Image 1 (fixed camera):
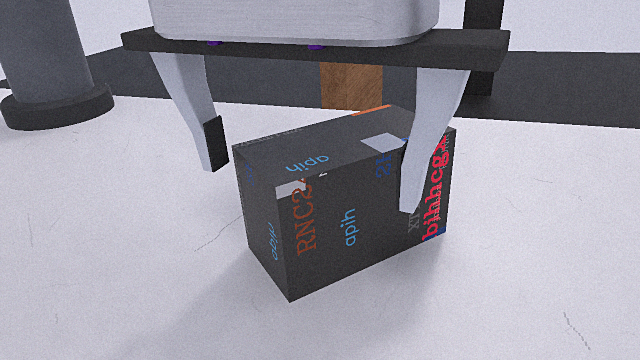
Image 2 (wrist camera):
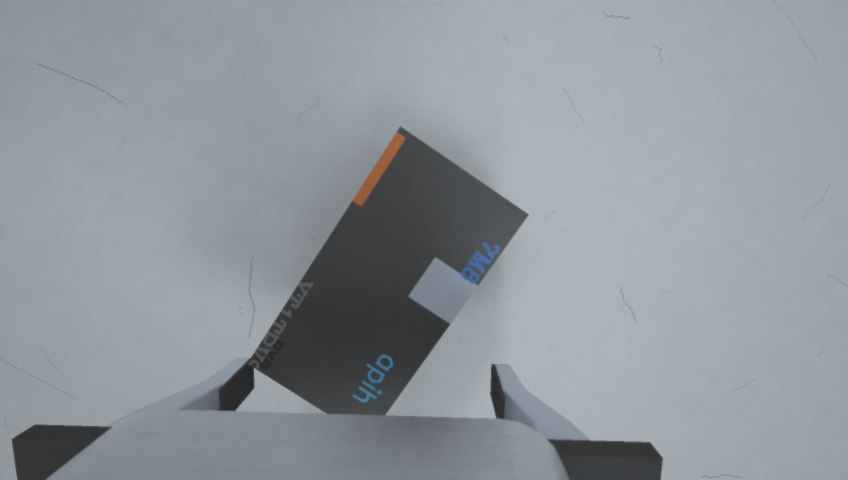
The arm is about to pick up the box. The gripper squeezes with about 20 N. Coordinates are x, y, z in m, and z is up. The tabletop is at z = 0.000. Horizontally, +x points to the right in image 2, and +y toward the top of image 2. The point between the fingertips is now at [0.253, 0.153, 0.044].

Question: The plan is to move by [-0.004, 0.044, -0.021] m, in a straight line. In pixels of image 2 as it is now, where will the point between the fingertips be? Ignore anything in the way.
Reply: [366, 227]

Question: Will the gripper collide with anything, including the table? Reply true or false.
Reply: true

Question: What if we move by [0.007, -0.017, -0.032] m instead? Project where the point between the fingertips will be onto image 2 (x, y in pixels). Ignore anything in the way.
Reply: [401, 379]

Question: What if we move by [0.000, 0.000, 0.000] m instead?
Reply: [371, 375]

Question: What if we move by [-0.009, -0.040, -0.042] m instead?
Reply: [366, 419]

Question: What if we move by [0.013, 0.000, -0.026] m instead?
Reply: [415, 343]
